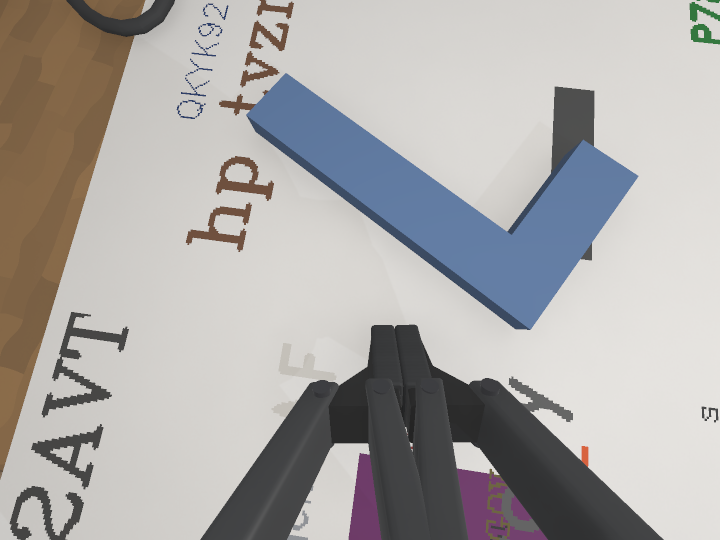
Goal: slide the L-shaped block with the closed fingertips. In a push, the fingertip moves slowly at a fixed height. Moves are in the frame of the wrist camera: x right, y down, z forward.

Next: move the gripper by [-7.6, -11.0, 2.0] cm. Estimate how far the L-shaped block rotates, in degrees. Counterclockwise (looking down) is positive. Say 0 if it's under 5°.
0

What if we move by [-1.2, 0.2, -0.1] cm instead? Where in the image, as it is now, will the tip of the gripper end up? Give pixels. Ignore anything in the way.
[359, 350]
